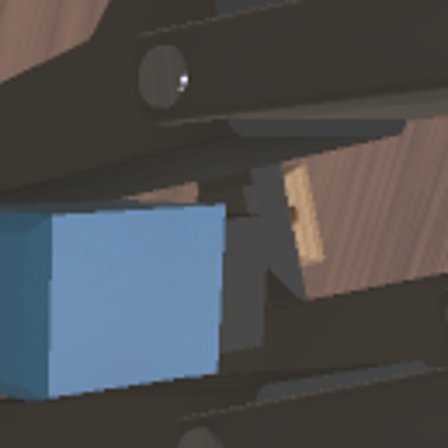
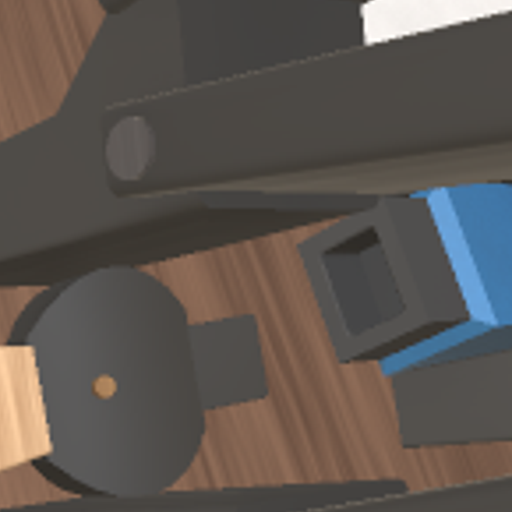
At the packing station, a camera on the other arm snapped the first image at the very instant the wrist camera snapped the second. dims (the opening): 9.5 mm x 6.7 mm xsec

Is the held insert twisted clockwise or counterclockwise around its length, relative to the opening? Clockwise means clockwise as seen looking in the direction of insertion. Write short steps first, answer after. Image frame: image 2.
Across its tip, its midline runs from [241, 317] to [254, 396]
Matched to the opening, that would run from [236, 320] to [259, 394]
So it's rolled about 15° clockwise
Answer: Clockwise

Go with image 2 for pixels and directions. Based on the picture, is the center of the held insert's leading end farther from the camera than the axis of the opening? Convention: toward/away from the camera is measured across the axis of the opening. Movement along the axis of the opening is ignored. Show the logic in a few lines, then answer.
Image 2: tip at [247, 357], opening at [360, 282]
Image 1: tip at [225, 227], opening at [223, 277]
Let g be the gap along the axis, d the offset away from image 2's camera, and s the offset downward in image 2
s ≈ 6.9 mm
In image 2 it looks 10.8 mm out along the axis: 0.52 g + 0.85 d - 0.04 s = 10.8
In image 1 it looks 0.9 mm out along the axis: 0.58 g - 0.8 d - 0.14 s = 0.9
Solving: g = 11.5 mm, d = 6.0 mm
Answer: Yes

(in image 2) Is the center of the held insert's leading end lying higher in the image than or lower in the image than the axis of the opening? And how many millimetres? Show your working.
Tip at [247, 357], opening at [360, 282]
Gap along the axis ≈ 11.5 mm
Pushed straight in, it lands at [311, 351]
Its miss has a component of 66.0 px down in the image
Scale that way ≈ 9.55 px/mm
Offset = 66.0 / 9.55 = 6.9 mm
Answer: Lower, 6.9 mm

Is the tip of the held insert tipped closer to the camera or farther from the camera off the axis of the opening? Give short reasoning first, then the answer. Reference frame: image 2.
If it were straight, the held insert would be seen about 35° from end-on
It's seen about 60° from end-on
Its tail end leans 60 - 35 = 25° farther from the camera, so its tip points closer to the camera
Answer: Closer

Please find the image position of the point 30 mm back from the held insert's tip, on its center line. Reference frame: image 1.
[265, 221]

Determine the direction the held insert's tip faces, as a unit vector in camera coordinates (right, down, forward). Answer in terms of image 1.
[-0.38, 0.15, -0.91]

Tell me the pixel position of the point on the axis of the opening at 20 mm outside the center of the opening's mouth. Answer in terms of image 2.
[245, 286]

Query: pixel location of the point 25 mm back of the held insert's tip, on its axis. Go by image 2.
[23, 402]

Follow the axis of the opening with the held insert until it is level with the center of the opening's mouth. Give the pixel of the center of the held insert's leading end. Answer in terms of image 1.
[165, 231]
